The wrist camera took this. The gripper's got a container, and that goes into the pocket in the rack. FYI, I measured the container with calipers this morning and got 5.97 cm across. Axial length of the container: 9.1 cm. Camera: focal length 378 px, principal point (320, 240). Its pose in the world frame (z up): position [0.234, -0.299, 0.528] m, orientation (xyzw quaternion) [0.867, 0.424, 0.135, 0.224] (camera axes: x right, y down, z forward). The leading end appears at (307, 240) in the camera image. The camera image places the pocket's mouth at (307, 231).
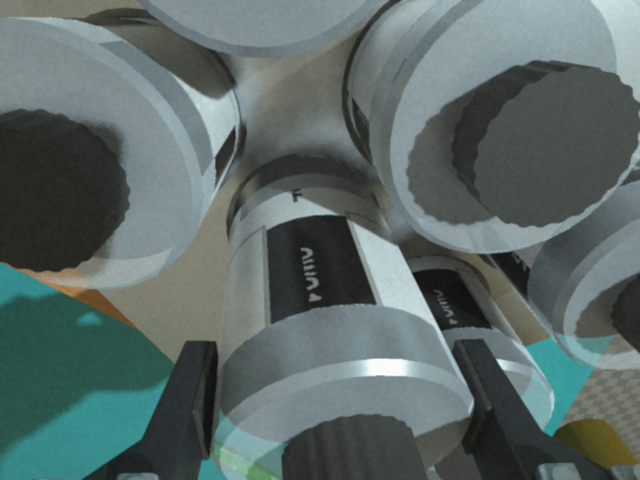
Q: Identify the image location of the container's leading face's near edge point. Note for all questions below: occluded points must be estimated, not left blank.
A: (306, 176)

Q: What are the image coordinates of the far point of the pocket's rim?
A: (309, 291)

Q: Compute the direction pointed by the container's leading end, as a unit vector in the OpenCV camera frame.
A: [-0.14, -0.59, 0.79]

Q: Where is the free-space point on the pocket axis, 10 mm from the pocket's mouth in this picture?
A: (308, 244)

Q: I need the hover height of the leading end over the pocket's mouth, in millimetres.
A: 7.8 mm

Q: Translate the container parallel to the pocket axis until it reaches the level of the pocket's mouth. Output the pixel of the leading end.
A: (307, 231)

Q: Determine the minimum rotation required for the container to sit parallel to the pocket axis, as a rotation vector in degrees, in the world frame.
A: [0, -9, 0]

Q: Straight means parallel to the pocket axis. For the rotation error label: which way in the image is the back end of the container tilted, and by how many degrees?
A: Right, 5°

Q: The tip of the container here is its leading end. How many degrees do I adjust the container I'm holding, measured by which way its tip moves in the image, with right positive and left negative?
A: 5°

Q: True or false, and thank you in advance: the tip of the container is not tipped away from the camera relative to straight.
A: True

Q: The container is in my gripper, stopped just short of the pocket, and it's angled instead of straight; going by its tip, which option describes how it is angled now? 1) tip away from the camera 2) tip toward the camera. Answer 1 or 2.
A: 2

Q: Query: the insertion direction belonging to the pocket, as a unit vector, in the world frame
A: [0.00, 0.00, -1.00]

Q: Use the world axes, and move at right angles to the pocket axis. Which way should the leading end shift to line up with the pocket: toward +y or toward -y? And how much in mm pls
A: -y, 0.2 mm
